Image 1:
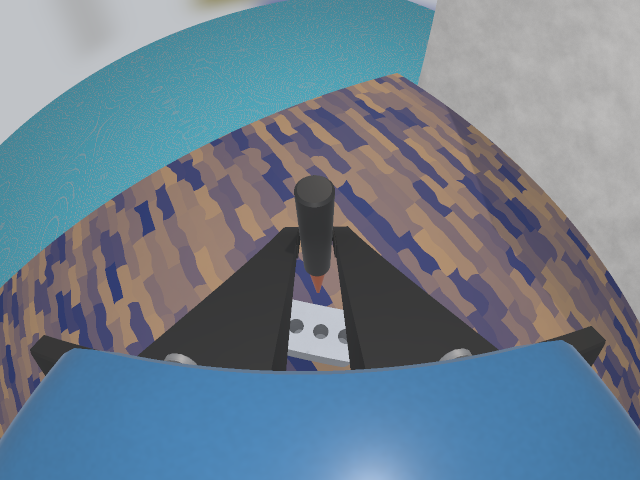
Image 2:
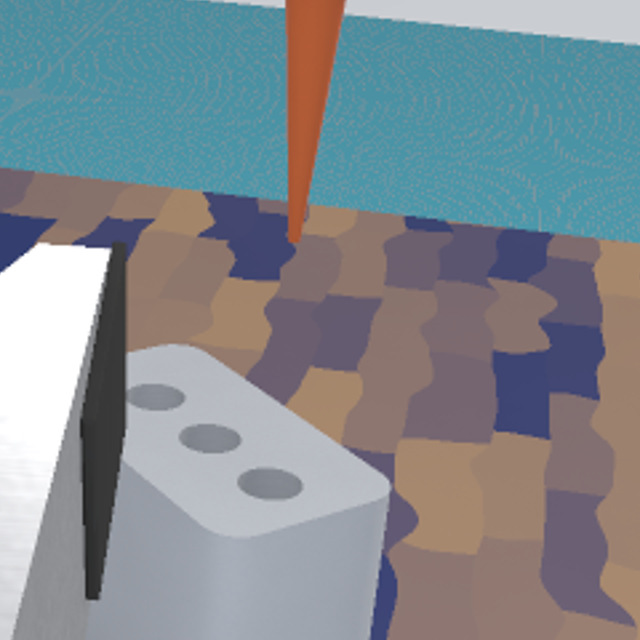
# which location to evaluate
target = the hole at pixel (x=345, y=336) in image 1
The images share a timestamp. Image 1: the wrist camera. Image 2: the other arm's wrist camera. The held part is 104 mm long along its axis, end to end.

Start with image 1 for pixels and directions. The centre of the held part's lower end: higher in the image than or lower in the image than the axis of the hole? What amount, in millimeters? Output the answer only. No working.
Higher, 24.4 mm

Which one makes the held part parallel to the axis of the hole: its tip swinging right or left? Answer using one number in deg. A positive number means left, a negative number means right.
+1

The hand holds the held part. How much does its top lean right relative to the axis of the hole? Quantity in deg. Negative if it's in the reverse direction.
-1

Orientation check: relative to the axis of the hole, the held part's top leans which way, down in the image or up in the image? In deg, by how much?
0 degrees

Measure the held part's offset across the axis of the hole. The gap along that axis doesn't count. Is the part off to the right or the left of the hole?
It's off to the left.

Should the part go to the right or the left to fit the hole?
It should go to the right.
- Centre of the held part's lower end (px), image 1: [318, 291]
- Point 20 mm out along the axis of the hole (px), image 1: [348, 331]
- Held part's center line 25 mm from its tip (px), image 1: [317, 277]
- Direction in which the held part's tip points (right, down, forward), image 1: [0.02, 0.48, 0.87]
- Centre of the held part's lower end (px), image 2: [294, 241]
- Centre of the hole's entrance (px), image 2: [270, 483]
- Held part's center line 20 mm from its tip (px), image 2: [304, 129]
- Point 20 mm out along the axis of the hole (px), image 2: [280, 377]
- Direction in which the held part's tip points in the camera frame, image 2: [-0.05, 0.86, 0.51]
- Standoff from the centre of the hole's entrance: 31.8 mm
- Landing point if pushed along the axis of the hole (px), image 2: [278, 402]
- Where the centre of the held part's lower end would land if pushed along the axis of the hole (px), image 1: [318, 304]
